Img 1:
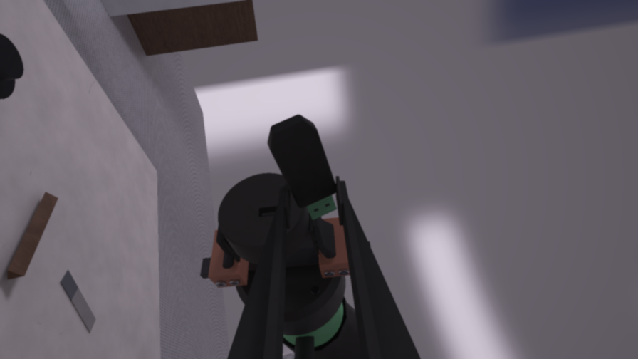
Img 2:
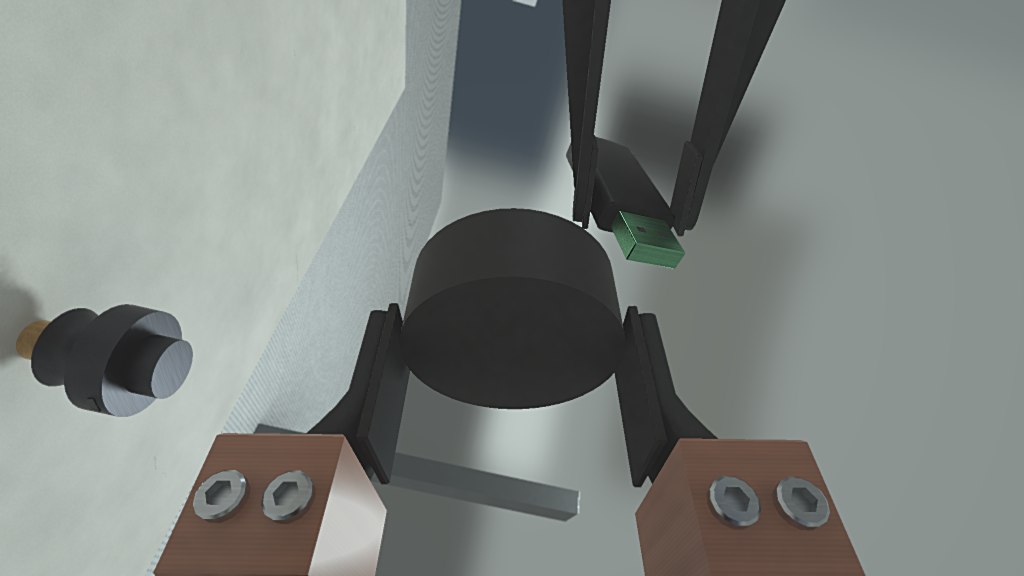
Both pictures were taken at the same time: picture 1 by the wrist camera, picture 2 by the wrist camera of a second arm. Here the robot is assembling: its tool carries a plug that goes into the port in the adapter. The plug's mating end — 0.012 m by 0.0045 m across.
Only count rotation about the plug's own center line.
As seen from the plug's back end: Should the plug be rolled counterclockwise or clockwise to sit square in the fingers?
Clockwise
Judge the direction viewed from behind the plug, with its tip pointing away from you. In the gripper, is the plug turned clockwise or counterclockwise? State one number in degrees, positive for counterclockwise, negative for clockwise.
+17
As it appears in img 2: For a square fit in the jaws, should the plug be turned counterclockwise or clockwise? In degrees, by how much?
Counterclockwise, 17 degrees
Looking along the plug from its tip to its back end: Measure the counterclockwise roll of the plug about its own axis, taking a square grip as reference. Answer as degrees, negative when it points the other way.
-17
